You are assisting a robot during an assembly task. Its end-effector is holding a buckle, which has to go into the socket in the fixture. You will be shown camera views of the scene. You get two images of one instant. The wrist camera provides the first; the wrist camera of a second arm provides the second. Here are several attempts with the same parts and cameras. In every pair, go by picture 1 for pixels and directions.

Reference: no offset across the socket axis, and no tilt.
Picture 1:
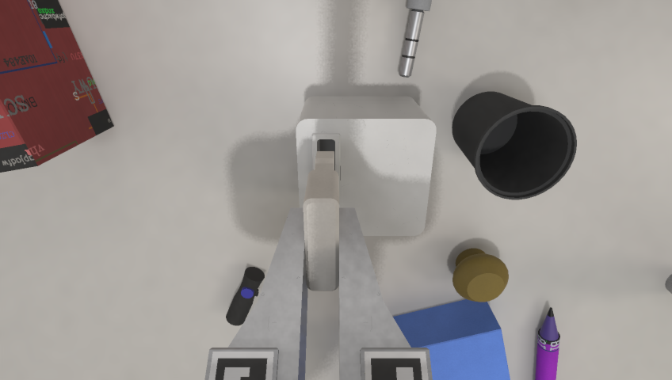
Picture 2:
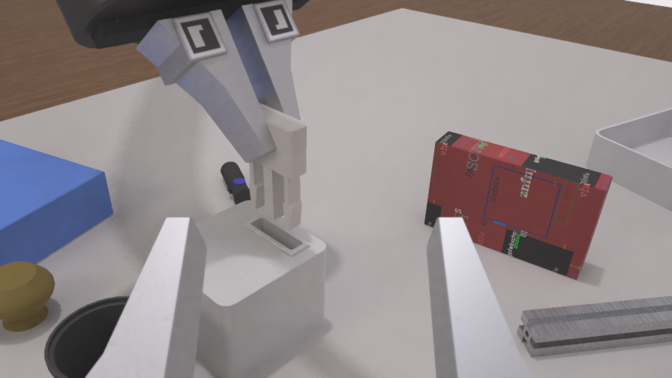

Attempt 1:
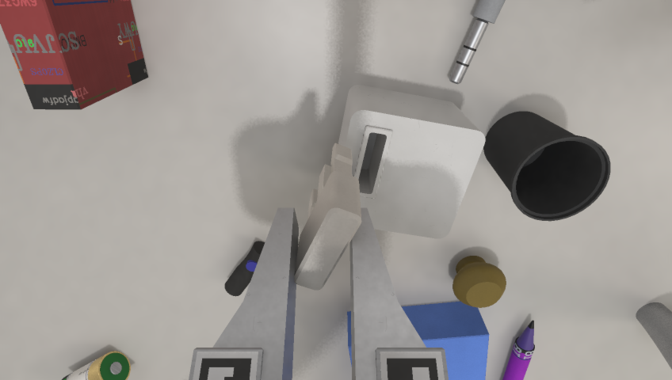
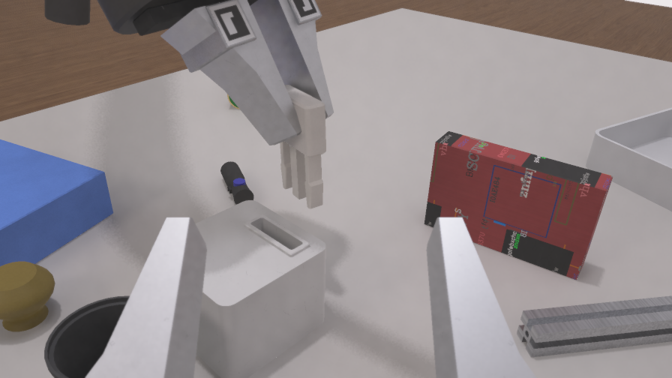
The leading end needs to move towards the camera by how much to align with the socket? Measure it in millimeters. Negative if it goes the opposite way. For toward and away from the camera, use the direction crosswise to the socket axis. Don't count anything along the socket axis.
-3.5

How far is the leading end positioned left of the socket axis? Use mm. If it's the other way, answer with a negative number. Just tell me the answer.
17.1
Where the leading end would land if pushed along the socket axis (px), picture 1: [331, 159]
